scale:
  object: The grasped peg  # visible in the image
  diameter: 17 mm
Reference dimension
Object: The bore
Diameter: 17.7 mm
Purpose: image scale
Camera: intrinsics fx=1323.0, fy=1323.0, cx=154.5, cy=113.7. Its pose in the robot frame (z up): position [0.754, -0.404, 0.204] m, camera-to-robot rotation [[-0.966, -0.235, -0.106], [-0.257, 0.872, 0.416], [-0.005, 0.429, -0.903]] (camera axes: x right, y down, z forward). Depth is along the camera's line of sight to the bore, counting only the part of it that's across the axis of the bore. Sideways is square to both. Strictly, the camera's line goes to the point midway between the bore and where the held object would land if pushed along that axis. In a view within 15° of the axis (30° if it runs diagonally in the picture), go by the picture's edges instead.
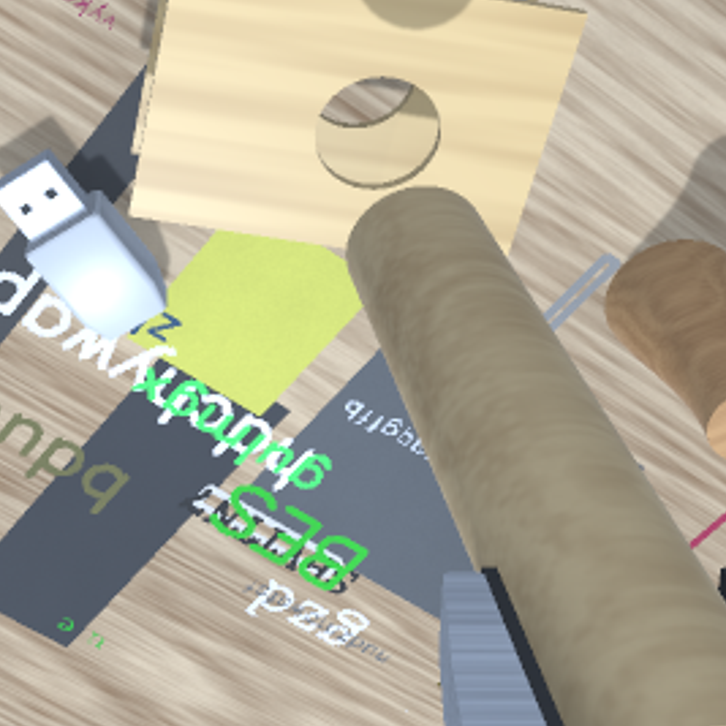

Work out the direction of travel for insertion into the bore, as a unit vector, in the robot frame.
[0.00, 0.00, -1.00]
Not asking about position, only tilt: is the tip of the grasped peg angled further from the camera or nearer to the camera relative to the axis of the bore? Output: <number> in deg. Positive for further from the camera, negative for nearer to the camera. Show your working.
Tip at (415, 248)
50 mm back along its center line: (575, 551)
If it were straight, that would be at (516, 552)
The difference has a component of 16.9 px further from the camera
At about 8.77 px/mm, that's 16.9 / 8.77 = 1.9 mm
Its back end leans asin(1.9 / 50) = 2° that way, so its tip points nearer to the camera
Final answer: -2
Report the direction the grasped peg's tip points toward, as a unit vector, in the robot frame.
[0.10, 0.02, -0.99]
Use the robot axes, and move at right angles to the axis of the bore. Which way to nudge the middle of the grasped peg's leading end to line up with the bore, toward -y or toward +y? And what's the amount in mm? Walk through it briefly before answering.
Move to the right ≈ 0.0 mm, along [-0.82, -0.58, 0.00]
Move further from the camera ≈ 0.0 mm, along [-0.58, 0.82, 0.00]
y: 0.0 × -0.58 + 0.0 × 0.82 = 0.0 mm
Final answer: 0.0 mm
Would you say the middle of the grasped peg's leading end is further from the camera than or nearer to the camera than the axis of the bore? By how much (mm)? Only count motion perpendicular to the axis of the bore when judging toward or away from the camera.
0.0 mm
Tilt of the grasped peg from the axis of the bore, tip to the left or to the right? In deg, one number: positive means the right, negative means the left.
-5
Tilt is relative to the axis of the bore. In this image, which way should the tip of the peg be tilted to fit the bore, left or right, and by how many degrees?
Right, 5 degrees
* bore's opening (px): (377, 134)
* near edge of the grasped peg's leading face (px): (396, 191)
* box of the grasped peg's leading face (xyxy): [346, 185, 484, 307]
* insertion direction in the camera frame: [0.01, -0.43, 0.90]
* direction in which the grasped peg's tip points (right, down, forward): [-0.10, -0.43, 0.90]
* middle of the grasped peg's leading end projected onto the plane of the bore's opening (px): (377, 134)
